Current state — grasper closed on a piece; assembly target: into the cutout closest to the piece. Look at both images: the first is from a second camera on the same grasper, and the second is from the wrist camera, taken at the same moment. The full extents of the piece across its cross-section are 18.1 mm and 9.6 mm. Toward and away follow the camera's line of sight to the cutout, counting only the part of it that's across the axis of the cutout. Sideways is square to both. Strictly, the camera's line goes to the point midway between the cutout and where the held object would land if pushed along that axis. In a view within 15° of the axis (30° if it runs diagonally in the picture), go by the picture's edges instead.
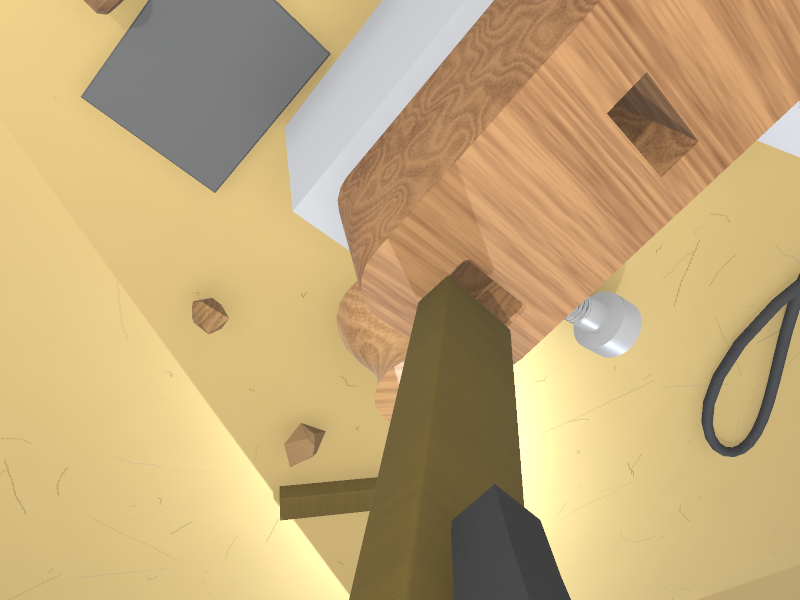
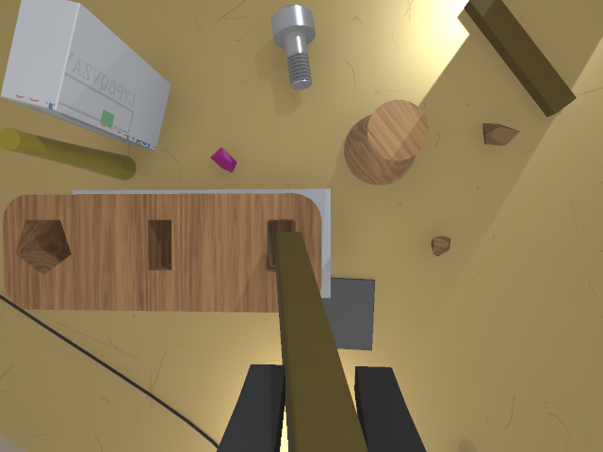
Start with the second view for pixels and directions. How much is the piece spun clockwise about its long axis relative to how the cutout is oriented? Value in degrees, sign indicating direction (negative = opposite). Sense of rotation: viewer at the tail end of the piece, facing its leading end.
0.0
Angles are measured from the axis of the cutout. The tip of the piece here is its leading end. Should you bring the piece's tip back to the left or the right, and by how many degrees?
The right, 8.8°
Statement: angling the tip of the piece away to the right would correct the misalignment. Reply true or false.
true
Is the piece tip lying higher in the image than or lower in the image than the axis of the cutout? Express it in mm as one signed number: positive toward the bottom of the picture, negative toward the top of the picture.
+3.2
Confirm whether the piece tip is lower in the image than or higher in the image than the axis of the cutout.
Lower
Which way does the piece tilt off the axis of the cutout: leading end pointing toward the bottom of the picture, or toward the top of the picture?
Up
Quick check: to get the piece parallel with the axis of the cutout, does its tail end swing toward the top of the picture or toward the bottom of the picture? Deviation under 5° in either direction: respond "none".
Up
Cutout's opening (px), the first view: (480, 301)
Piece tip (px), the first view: (464, 317)
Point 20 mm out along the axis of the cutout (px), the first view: (514, 358)
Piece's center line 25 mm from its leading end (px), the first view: (459, 389)
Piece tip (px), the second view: (288, 255)
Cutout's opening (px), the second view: (280, 245)
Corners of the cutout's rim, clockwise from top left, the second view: (266, 220), (294, 220), (294, 270), (266, 270)
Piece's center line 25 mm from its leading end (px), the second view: (294, 289)
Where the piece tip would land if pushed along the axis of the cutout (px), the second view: (289, 253)
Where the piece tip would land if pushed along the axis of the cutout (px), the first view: (458, 306)
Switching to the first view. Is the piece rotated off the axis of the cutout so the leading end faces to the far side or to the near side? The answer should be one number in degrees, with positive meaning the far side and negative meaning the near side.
+13.8
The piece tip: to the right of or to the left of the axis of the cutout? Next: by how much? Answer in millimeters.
Left, 4.5 mm
